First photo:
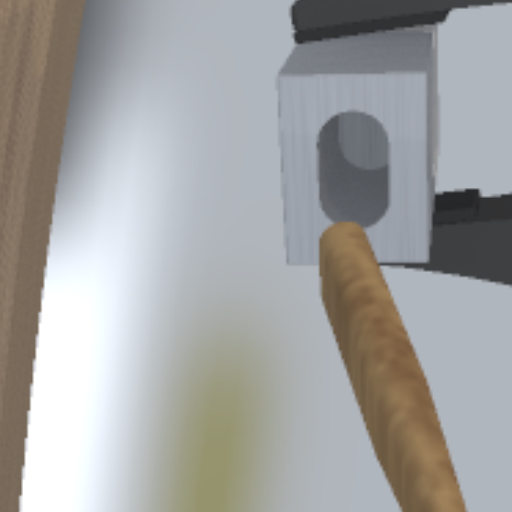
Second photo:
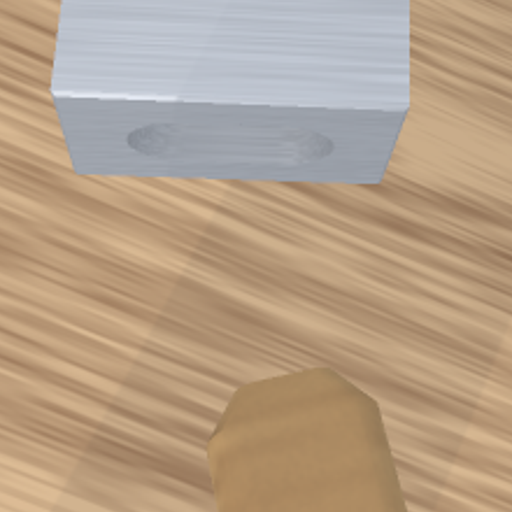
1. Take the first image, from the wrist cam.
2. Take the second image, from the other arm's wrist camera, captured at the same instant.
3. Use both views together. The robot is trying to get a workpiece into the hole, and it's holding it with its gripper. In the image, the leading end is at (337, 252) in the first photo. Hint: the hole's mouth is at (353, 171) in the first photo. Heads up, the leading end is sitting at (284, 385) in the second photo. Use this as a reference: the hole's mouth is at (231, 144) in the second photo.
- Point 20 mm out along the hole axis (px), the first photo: (342, 209)
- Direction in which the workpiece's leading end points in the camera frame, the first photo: [-0.27, -0.69, 0.67]
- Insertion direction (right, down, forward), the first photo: [0.00, -0.52, 0.85]
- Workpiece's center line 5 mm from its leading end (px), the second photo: (296, 438)
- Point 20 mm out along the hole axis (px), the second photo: (218, 358)
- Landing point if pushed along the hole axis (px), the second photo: (292, 149)
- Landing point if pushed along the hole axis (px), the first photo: (350, 206)

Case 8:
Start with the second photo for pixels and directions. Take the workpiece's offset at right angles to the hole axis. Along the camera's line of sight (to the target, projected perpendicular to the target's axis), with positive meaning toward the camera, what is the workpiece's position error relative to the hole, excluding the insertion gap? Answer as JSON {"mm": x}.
{"mm": -0.8}

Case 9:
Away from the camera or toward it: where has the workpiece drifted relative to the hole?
Away from it

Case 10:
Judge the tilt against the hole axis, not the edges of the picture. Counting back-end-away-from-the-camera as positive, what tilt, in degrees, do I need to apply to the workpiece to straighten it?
16 degrees

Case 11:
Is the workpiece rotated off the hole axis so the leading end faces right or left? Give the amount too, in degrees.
Left, 14°

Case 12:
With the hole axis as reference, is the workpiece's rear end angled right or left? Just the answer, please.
Right

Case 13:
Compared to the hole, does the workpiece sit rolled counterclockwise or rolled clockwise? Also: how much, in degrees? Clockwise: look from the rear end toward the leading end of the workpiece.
0°

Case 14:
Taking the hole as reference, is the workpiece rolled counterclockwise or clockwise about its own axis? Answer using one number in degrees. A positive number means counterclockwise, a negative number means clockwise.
0

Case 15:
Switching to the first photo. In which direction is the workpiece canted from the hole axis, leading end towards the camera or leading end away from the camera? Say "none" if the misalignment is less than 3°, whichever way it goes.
Towards
